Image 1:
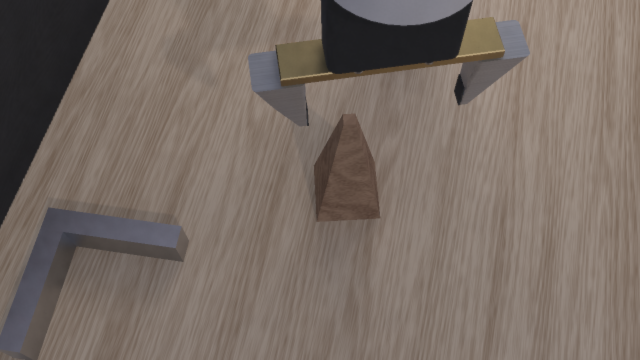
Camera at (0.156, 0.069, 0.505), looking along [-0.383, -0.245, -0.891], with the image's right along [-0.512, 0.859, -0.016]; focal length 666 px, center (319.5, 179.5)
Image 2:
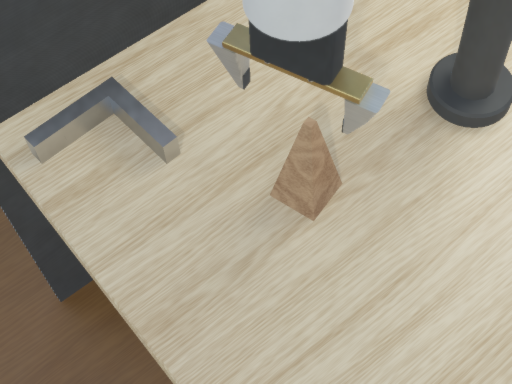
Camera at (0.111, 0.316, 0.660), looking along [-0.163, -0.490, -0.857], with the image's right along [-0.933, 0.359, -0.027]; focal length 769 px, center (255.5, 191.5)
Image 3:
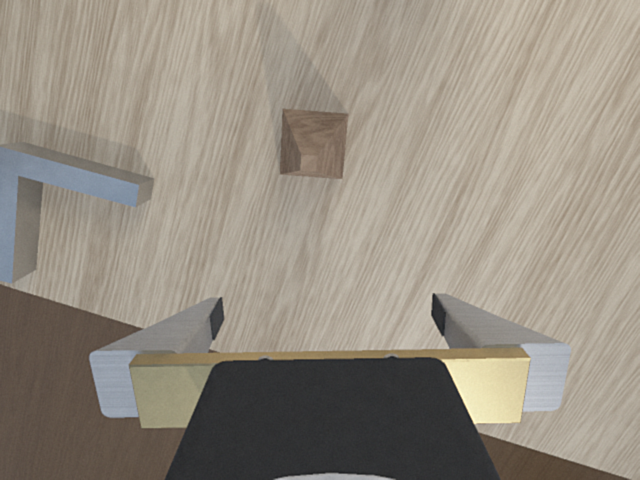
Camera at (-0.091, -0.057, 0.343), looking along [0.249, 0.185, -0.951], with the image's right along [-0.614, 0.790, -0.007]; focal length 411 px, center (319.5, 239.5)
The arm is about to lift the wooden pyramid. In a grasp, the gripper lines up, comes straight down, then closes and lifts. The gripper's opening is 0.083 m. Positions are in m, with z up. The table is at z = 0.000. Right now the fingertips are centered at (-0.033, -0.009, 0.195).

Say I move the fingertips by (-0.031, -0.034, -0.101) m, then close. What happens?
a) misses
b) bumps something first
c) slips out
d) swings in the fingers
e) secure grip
e

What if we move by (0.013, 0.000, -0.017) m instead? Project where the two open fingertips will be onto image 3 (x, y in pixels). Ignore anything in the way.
(215, 311) and (402, 307)

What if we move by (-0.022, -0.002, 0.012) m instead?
(245, 277) and (477, 273)
